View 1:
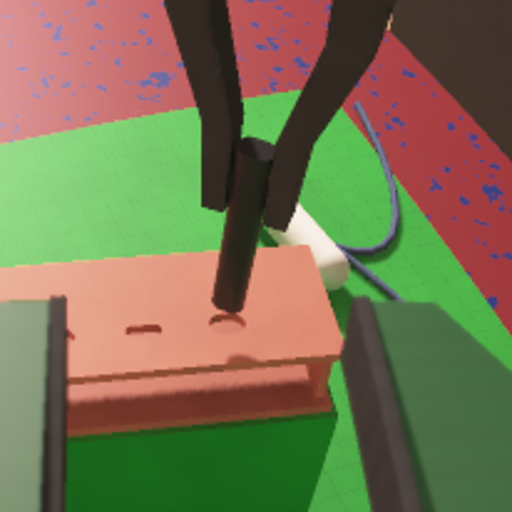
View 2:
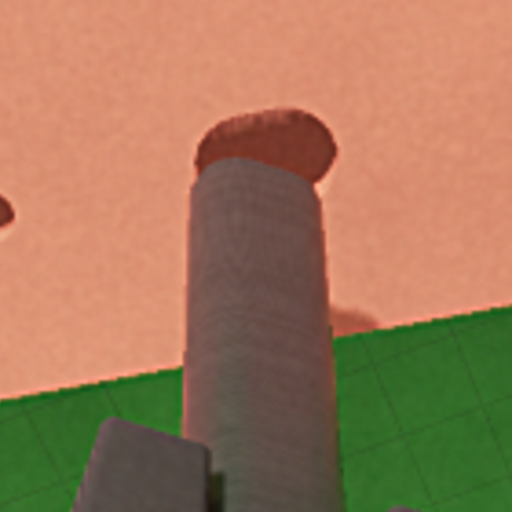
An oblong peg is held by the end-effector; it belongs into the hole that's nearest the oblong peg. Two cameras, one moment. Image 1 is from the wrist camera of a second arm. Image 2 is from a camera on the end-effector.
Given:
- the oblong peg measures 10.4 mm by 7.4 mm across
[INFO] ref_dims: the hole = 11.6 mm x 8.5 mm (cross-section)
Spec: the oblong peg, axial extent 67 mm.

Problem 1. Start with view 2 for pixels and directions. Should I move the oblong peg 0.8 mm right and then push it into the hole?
No. Swing the oblong peg's back end 6.5 degrees closer to the camera, pivoting on its tip. Turn it 30.6 degrees counterclockwise, as seen from its back end. Then make that move, and push it straight in.
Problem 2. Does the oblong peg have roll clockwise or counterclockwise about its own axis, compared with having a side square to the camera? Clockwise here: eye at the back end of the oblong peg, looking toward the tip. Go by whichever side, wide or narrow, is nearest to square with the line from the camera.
clockwise
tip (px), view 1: [228, 302]
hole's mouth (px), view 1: [227, 323]
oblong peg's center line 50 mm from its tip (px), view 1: [249, 192]
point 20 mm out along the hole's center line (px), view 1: [234, 279]
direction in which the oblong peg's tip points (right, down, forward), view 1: [-0.01, 0.52, 0.86]
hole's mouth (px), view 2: [266, 163]
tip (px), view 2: [255, 208]
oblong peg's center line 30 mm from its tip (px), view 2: [261, 423]
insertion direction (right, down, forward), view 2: [0.00, -0.52, 0.86]
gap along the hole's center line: 9.8 mm
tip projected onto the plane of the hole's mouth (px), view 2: [256, 164]
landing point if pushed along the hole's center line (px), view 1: [224, 323]
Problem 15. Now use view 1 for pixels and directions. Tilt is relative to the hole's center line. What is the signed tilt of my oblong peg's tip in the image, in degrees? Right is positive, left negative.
-1.7°
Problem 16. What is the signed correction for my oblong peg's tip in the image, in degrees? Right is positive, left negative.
1.7°
